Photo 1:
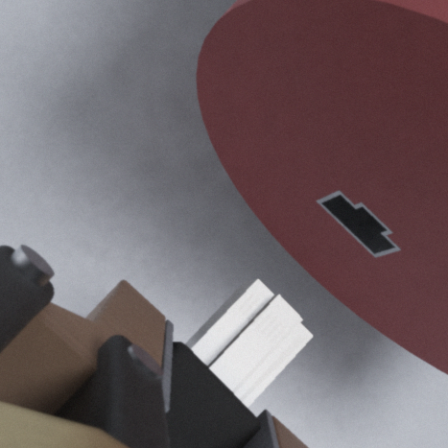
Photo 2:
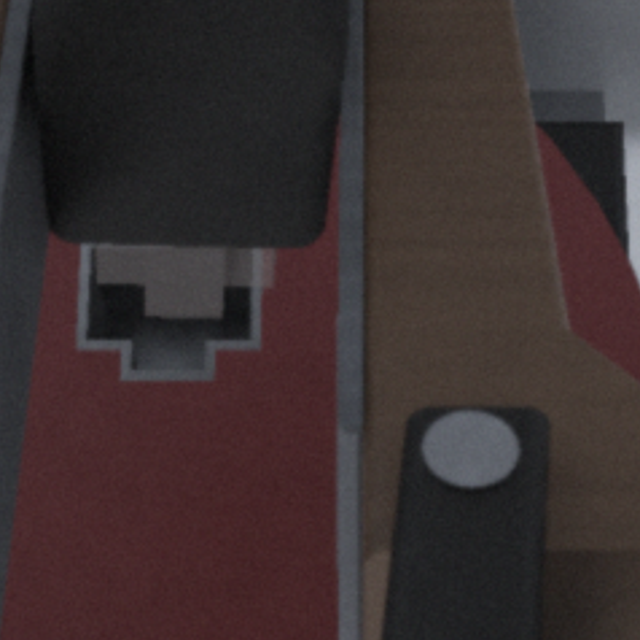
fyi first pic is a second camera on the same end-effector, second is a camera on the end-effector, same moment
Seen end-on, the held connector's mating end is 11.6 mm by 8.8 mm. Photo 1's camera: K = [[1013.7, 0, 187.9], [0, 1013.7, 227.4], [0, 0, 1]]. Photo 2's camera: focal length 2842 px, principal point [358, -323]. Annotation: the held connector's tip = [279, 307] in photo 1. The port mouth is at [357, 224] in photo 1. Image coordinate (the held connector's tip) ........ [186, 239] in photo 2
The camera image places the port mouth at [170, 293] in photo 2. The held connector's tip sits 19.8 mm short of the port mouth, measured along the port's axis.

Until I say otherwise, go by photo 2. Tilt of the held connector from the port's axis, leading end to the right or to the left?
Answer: Left

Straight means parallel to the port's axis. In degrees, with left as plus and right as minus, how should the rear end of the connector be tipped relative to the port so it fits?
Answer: +4°

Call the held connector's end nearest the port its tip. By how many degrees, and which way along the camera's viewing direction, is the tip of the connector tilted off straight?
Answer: 4° toward the camera

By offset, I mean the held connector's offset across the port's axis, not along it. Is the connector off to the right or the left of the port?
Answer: It's off to the right.

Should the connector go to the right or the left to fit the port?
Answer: It should go to the left.

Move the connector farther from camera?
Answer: Yes

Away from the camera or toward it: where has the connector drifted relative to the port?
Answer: Toward it

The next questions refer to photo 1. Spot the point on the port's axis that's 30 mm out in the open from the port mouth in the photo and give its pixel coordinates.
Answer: [242, 371]

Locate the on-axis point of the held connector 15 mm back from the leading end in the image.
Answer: [210, 380]

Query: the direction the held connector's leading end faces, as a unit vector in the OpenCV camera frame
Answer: [0.68, -0.69, 0.25]

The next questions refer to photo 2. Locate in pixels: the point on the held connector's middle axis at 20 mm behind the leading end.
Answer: [189, 106]

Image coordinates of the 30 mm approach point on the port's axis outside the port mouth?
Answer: [143, 148]

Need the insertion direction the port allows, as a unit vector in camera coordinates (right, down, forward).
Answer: [0.00, 0.50, 0.87]

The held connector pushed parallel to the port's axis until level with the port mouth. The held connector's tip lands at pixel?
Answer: [200, 328]

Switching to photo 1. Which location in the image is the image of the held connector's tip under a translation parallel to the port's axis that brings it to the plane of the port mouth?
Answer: [355, 211]
